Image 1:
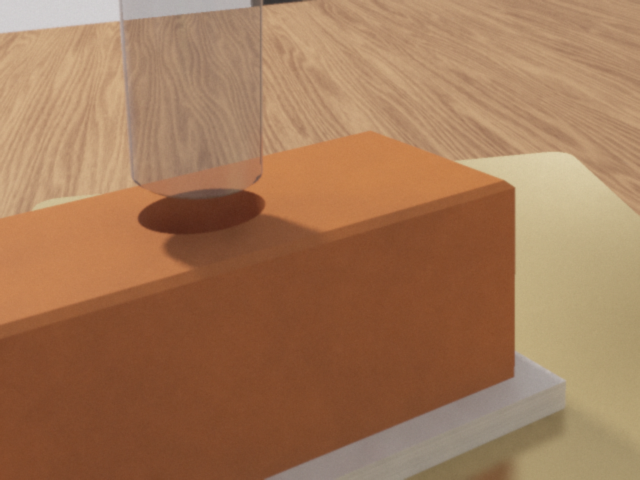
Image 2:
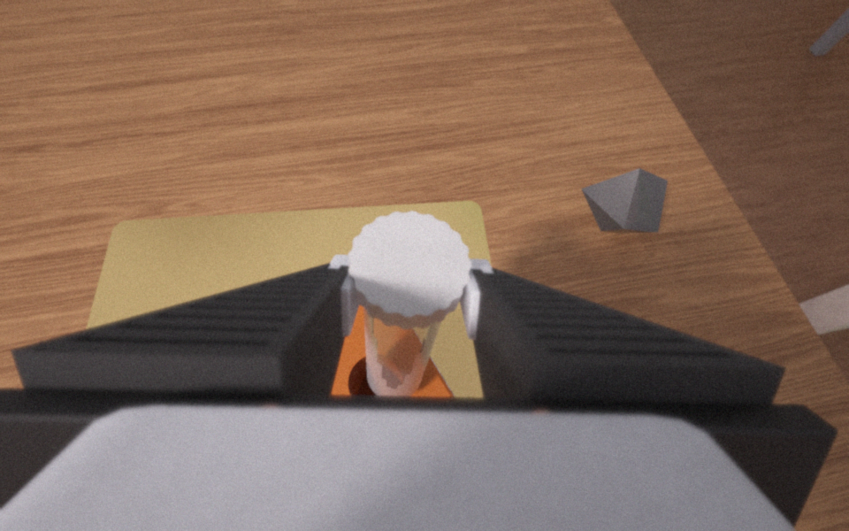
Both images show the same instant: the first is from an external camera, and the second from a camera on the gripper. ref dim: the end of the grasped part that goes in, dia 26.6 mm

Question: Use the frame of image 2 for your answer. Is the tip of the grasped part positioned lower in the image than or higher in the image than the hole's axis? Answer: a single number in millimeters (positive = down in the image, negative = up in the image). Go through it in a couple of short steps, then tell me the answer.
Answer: Tip at [394, 373], hole at [375, 381]
Gap along the axis ≈ 11.0 mm
Pushed straight in, it lands at [395, 377]
Its miss has a component of 4.0 px up in the image
Scale that way ≈ 2.02 px/mm
Offset = 4.0 / 2.02 = 2.0 mm
Answer: -2.0
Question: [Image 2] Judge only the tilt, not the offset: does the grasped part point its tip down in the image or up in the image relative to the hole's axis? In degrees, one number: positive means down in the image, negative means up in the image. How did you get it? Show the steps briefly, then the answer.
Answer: Tip at [394, 373]
50 mm back along its center line: [399, 335]
If it were straight, that would be at [391, 348]
The difference has a component of 13.7 px up in the image
At about 2.61 px/mm, that's 13.7 / 2.61 = 5.2 mm
Its upper end leans asin(5.2 / 50) = 6° that way, so its tip points down in the image
Answer: 6
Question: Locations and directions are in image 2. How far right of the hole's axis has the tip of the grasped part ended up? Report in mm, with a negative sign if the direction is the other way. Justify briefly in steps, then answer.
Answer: Tip at [394, 373], hole at [375, 381]
Gap along the axis ≈ 11.0 mm
Pushed straight in, it lands at [395, 377]
Its miss has a component of 19.3 px right
Scale that way ≈ 1.97 px/mm
Offset = 19.3 / 1.97 = 9.8 mm
Answer: 9.8
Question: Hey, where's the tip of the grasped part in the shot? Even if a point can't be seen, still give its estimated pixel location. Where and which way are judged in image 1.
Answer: [197, 175]
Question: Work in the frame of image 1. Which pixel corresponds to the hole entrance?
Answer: [201, 209]
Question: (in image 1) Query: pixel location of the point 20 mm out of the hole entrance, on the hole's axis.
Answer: [189, 120]
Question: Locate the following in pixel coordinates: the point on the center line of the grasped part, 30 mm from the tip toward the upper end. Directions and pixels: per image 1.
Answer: [192, 28]
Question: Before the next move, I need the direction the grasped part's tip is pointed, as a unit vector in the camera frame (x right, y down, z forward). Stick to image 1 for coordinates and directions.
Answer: [-0.03, 0.90, 0.44]
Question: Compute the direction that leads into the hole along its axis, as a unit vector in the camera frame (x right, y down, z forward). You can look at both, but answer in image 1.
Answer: [0.08, 0.92, 0.38]
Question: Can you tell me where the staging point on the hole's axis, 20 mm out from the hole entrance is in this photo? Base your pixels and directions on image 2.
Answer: [372, 374]
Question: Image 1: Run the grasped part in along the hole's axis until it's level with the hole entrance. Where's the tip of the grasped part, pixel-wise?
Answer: [204, 225]
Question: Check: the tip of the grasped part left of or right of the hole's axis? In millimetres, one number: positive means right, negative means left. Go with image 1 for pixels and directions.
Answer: 0.0
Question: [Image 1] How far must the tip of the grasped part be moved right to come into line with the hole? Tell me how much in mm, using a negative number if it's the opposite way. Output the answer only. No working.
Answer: 0.0
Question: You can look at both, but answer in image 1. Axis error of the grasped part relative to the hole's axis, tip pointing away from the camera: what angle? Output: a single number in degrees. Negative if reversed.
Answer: 5
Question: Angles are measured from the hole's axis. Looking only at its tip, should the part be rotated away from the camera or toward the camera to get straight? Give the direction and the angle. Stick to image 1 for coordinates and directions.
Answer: Toward the camera, 5°
